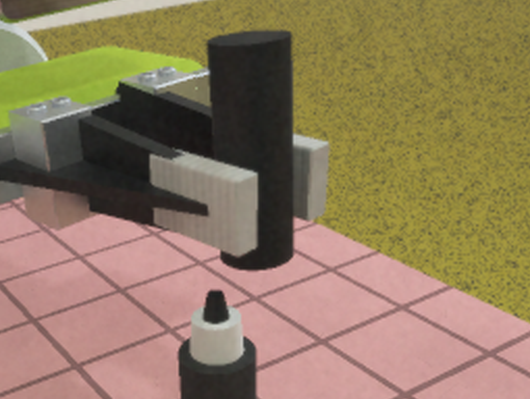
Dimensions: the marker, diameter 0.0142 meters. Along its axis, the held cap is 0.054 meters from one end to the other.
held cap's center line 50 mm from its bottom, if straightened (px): (258, 56)
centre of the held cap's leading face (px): (256, 255)
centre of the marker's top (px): (215, 293)
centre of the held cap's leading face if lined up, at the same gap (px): (215, 283)
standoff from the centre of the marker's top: 2.8 mm

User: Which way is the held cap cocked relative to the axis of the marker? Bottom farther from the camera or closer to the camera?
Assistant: closer

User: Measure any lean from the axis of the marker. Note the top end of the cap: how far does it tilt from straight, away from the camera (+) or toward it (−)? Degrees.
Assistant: 3°
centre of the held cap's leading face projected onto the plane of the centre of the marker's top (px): (256, 265)

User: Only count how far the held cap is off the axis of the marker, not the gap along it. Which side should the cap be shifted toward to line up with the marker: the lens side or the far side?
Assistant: the lens side

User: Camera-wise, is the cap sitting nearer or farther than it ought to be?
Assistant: farther

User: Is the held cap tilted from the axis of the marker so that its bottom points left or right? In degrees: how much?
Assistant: right, 2 deg

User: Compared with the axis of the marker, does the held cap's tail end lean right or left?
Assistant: left
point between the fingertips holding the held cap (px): (284, 198)
